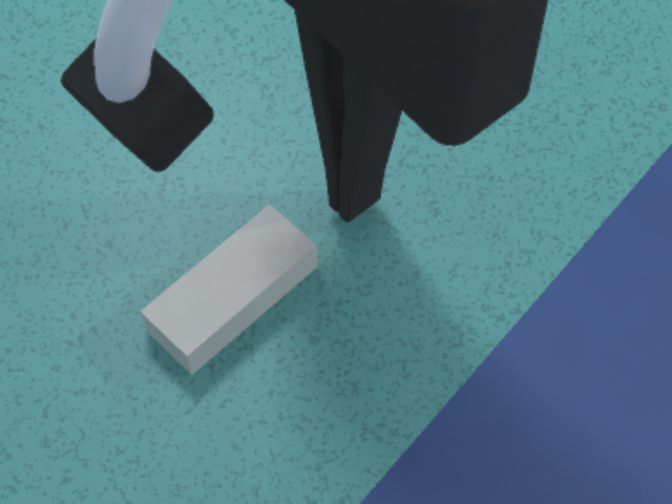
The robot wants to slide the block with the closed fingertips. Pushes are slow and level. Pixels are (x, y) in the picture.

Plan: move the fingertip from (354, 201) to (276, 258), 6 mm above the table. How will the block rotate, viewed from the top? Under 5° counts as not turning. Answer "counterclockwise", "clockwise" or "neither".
neither

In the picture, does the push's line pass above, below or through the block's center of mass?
Through it

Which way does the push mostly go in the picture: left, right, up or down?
left
